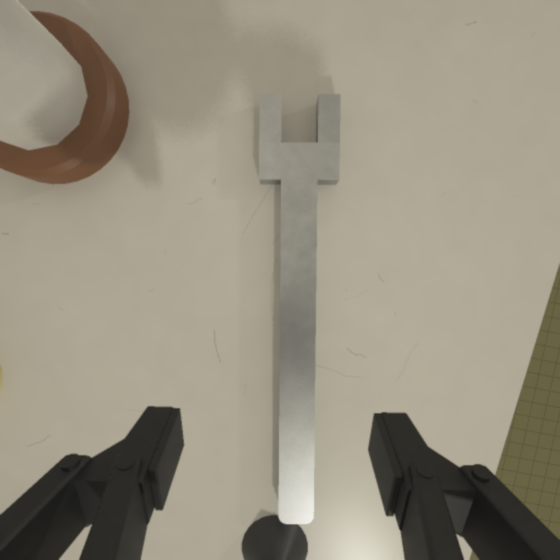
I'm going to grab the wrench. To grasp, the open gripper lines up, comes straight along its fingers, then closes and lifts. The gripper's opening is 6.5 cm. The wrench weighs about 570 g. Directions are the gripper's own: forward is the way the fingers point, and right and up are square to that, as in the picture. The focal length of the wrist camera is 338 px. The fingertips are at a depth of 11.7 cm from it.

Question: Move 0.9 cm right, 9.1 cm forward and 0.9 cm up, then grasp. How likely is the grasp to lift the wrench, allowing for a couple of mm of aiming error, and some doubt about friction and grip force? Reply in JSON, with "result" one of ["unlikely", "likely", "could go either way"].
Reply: {"result": "likely"}

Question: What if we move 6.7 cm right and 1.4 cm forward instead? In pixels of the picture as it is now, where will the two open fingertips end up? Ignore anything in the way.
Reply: (365, 401) and (534, 406)

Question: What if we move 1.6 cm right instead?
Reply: (229, 427) and (417, 432)

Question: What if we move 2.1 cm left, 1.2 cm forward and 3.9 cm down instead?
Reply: (149, 472) and (303, 476)

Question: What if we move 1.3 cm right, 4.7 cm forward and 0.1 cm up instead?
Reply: (238, 348) and (375, 351)
